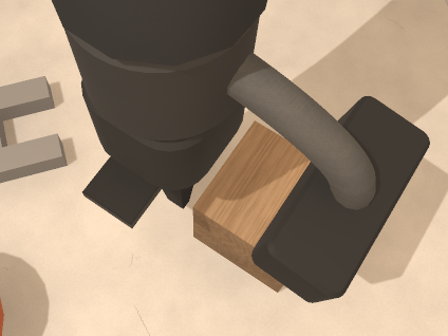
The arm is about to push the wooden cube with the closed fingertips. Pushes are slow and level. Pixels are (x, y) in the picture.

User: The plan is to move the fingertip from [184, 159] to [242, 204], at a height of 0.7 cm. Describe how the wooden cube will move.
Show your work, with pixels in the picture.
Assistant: In the picture, it goes mostly right.
The center of mass is at [266, 209]. Projected to the push's height, it's at [262, 221].
The push's line passes through the center of mass.
Pushing right, through the center of mass, slides it with almost no turn.
Answer: It slides along with almost no turn.
